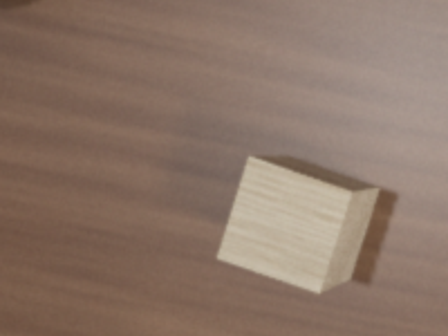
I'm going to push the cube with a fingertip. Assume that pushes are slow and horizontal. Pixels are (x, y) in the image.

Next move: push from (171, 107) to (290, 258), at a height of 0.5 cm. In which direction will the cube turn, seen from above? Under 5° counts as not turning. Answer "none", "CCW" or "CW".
CCW
